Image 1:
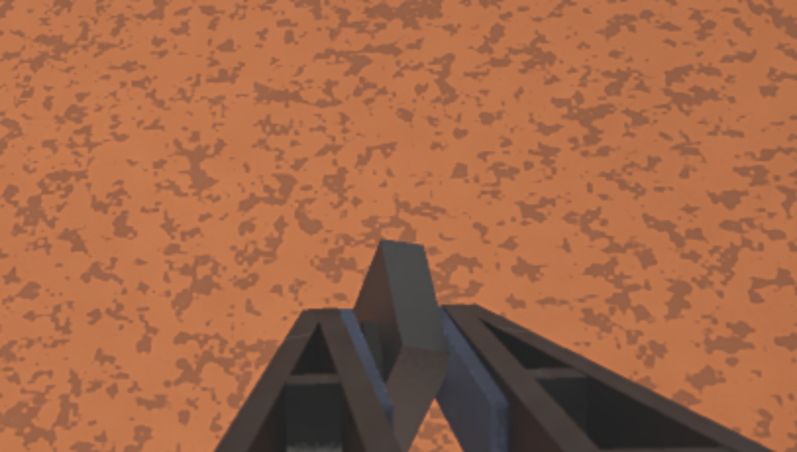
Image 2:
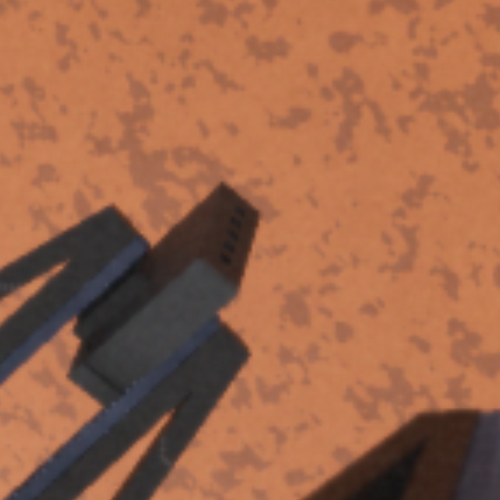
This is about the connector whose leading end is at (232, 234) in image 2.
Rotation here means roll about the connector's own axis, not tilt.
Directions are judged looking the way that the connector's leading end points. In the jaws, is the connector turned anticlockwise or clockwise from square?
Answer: clockwise

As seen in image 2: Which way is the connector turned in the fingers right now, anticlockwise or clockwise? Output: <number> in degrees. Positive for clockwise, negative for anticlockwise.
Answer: -13.7

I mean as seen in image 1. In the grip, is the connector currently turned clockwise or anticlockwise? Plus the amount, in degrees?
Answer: clockwise, 13.7°

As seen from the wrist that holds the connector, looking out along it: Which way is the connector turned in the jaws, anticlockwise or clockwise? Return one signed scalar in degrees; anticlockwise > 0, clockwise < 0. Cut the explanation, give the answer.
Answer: -13.7
